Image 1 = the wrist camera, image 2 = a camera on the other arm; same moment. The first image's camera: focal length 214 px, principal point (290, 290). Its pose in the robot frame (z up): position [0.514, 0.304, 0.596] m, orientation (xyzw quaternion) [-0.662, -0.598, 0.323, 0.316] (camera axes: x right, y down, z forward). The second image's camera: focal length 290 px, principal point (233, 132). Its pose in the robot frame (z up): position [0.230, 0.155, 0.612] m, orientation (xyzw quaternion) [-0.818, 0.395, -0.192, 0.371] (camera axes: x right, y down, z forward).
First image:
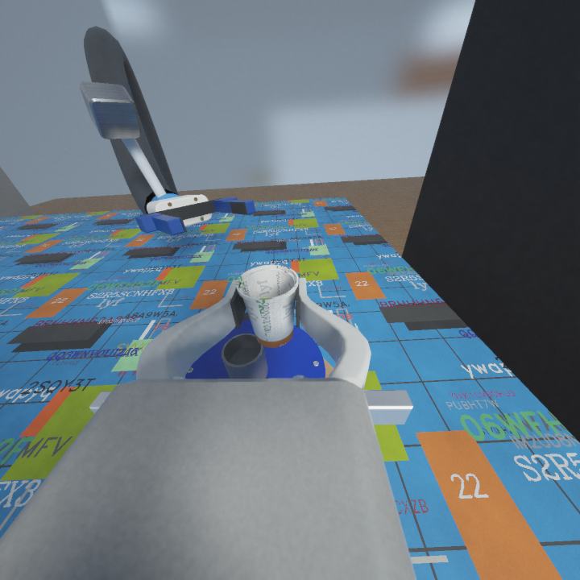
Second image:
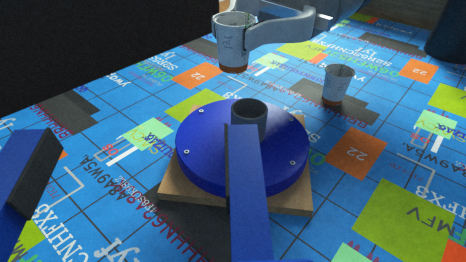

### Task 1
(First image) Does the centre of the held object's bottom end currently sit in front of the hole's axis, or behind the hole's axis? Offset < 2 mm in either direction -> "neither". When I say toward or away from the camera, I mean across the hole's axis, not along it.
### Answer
In front
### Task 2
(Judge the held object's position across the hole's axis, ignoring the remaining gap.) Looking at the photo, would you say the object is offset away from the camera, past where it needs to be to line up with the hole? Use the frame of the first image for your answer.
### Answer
No
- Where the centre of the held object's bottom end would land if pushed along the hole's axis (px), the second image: (232, 92)
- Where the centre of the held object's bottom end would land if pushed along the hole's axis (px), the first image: (277, 357)
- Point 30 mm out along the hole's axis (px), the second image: (251, 78)
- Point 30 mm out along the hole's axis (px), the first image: (234, 321)
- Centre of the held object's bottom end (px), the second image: (233, 66)
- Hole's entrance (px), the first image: (242, 348)
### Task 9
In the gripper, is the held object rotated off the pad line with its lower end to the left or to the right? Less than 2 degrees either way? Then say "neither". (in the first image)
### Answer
neither
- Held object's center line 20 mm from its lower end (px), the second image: (233, 45)
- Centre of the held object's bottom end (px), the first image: (274, 332)
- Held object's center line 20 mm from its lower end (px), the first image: (271, 310)
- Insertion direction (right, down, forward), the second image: [-0.02, 0.76, 0.65]
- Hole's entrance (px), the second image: (249, 108)
